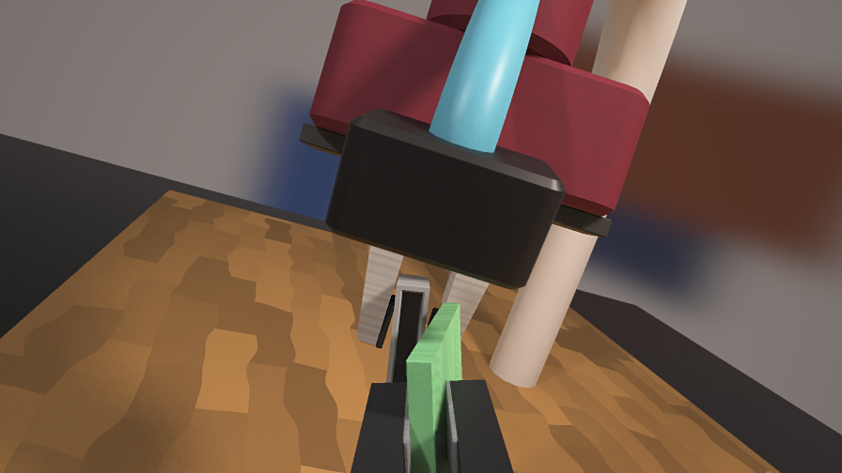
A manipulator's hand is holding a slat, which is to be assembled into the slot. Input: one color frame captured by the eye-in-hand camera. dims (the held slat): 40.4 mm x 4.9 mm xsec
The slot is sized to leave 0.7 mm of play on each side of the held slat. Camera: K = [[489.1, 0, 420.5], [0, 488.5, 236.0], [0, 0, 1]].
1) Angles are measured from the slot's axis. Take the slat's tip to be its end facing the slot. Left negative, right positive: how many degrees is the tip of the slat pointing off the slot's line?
10°

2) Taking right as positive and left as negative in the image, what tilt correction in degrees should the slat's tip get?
-10°

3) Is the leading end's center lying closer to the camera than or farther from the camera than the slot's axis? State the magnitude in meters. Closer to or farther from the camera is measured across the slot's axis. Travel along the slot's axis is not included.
farther, 0.0035 m

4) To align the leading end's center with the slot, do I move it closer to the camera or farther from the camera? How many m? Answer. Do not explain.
closer, 0.0035 m

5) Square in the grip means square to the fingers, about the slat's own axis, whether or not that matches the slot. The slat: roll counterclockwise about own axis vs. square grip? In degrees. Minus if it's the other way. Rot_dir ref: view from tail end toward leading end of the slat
0

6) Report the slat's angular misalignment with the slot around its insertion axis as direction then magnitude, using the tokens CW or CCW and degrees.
CCW 8

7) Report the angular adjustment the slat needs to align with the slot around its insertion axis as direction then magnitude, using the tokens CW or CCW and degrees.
CW 8
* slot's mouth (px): [405, 361]
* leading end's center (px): [453, 369]
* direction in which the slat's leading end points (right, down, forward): [0.16, -0.05, 0.98]
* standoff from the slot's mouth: 0.0006 m
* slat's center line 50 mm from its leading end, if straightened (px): [472, 449]
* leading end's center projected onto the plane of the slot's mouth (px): [453, 368]
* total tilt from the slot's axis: 10 degrees
